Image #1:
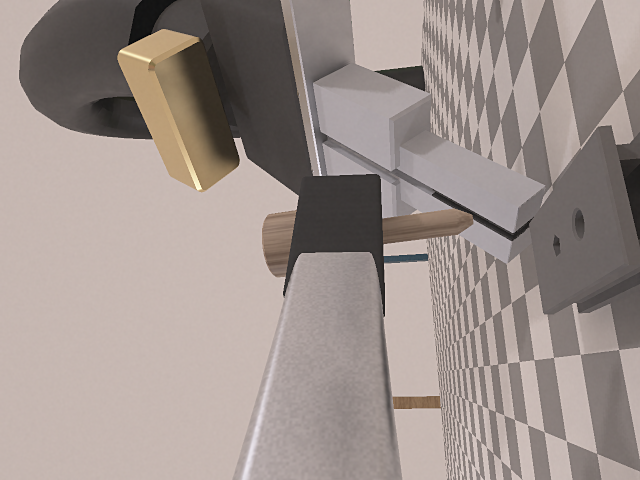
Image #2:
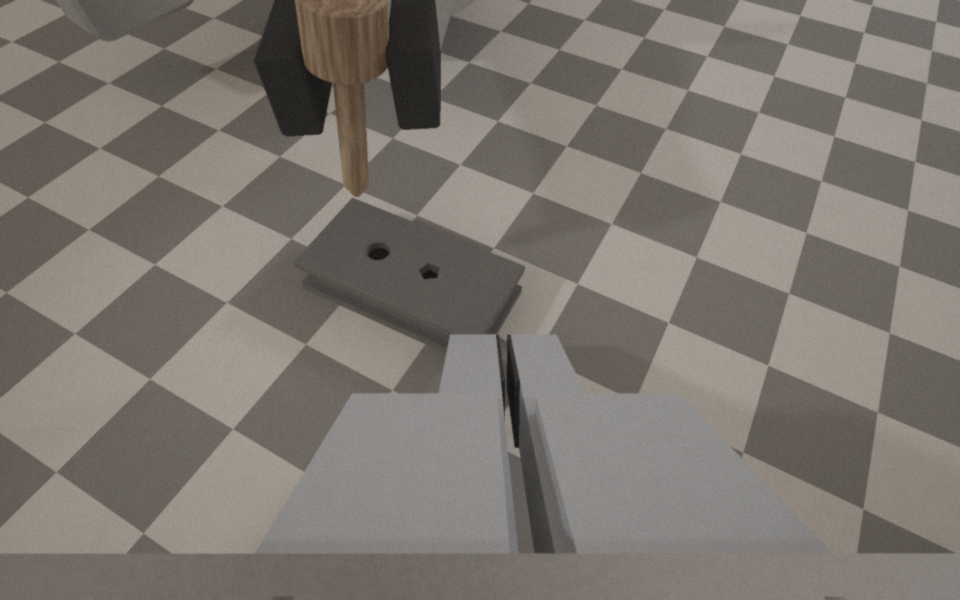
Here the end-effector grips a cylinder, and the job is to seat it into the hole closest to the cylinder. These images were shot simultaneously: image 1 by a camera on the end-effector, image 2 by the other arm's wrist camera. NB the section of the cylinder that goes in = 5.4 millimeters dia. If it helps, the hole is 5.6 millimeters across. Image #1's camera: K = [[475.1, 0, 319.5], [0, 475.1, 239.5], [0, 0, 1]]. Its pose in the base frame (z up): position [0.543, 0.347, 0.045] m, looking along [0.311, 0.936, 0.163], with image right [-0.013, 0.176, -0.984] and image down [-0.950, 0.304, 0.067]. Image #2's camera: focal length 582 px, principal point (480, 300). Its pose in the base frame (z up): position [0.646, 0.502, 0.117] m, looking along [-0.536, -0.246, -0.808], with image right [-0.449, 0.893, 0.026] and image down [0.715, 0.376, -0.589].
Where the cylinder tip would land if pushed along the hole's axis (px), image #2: (368, 254)
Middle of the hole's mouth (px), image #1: (577, 224)
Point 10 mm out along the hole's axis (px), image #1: (523, 228)
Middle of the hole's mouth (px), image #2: (378, 250)
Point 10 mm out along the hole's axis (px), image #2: (372, 220)
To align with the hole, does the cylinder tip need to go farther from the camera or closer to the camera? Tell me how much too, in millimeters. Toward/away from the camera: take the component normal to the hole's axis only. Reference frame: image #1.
0 mm
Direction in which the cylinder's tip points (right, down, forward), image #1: [0.97, -0.13, -0.22]
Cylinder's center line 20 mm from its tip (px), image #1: (373, 232)
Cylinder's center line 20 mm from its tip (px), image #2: (350, 113)
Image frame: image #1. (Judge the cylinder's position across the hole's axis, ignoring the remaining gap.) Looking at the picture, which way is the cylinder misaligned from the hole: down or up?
Up
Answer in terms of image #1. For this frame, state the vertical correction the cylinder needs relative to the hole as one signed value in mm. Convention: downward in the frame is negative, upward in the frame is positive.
-2 mm
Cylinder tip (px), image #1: (472, 219)
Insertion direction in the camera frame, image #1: [0.98, -0.07, -0.16]
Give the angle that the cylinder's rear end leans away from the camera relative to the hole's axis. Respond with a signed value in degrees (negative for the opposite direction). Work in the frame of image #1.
4
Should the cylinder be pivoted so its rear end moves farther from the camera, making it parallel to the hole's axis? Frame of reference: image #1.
No
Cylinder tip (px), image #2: (357, 193)
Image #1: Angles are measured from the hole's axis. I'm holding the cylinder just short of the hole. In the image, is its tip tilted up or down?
Up
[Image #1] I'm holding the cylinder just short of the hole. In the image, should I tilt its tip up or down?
Down
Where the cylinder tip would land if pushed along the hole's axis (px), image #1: (577, 211)
